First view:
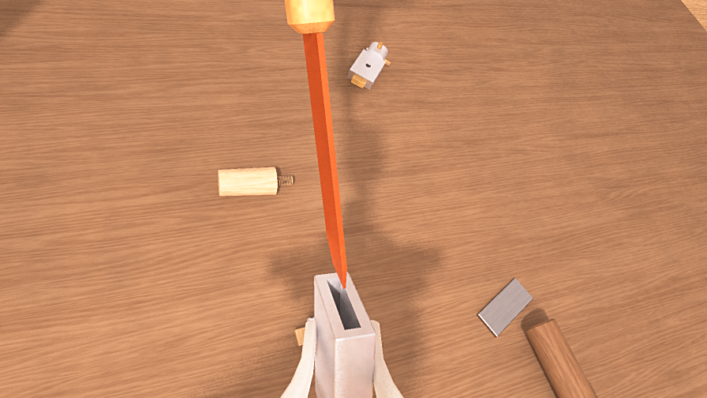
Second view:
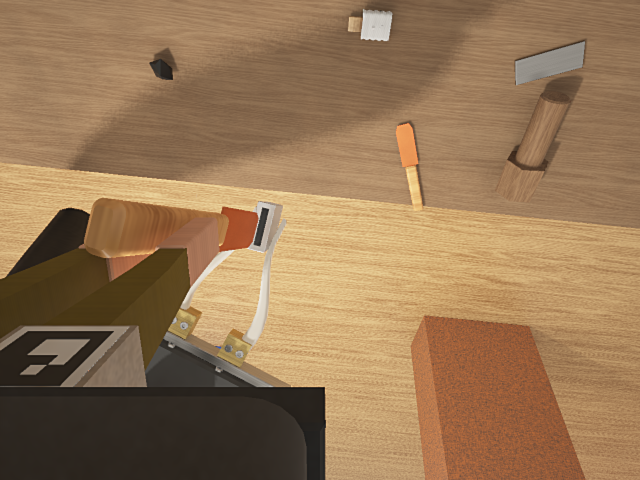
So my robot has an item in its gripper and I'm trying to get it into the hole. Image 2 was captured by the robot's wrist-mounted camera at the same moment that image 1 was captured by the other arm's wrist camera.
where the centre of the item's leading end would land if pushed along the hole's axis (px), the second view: [258, 229]
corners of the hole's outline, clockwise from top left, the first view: [326, 279], [340, 277], [361, 327], [344, 330]
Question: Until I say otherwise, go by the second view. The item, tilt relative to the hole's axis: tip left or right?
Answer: right
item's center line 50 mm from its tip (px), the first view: [317, 87]
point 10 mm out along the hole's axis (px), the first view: [342, 271]
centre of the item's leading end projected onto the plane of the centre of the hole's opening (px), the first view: [338, 305]
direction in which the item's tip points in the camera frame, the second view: [0.10, -0.02, 0.99]
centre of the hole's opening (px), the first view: [342, 301]
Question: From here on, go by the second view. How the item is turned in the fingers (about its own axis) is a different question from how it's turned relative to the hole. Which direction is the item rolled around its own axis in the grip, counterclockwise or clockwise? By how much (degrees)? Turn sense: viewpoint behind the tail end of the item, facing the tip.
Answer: clockwise, 15.0°
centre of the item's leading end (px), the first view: [338, 274]
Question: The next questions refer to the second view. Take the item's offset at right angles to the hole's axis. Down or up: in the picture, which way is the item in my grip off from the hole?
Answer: down
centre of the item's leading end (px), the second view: [255, 230]
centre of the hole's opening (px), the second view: [261, 227]
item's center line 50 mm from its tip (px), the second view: [227, 229]
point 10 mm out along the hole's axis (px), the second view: [258, 227]
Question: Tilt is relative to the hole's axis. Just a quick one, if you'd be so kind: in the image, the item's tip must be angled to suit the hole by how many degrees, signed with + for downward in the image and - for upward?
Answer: -3.5°
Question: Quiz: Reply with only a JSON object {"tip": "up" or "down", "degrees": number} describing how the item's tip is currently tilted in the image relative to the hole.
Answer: {"tip": "down", "degrees": 3.5}
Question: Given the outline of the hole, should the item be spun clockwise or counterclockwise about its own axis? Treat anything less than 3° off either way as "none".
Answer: none
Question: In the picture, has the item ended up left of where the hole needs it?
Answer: Yes
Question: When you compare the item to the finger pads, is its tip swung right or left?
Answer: right
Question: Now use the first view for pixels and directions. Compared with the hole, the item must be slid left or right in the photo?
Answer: Right
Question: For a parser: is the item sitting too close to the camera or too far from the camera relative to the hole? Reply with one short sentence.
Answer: It is too close to the camera.
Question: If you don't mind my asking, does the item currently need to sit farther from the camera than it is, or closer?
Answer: farther
